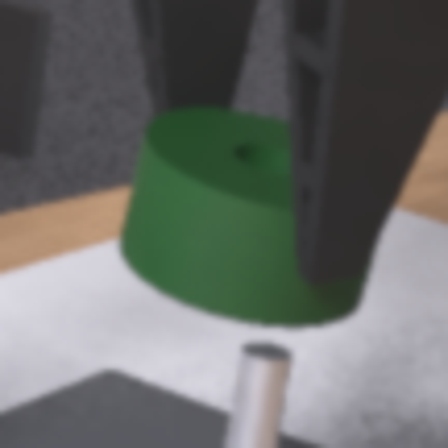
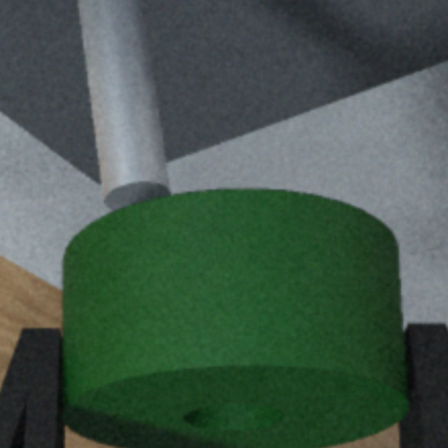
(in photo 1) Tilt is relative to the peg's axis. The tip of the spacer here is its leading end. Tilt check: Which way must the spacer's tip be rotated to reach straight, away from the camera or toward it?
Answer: The tip must be rotated 5° toward the camera.
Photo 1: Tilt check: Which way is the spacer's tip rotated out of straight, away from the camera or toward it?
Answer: The tip is rotated 5° away from the camera.
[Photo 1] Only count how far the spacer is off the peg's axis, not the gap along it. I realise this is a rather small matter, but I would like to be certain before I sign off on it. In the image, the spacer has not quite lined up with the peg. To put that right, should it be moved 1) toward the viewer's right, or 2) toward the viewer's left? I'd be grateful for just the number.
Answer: 1
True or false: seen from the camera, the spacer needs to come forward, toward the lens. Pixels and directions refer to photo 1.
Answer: True
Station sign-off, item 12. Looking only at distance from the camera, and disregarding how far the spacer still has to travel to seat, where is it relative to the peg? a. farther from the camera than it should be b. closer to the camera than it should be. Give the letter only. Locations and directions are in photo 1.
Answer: a
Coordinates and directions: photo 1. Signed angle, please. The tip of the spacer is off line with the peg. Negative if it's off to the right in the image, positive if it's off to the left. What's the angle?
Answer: 5°
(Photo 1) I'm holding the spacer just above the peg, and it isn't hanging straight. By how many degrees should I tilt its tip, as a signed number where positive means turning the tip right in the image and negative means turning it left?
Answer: 5°
